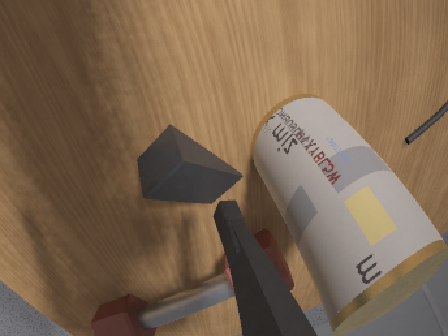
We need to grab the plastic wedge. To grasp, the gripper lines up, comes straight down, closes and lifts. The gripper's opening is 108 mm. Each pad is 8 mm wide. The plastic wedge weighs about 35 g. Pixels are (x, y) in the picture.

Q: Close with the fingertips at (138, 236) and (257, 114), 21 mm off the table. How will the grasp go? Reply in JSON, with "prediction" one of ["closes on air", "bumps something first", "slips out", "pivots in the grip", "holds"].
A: {"prediction": "holds"}
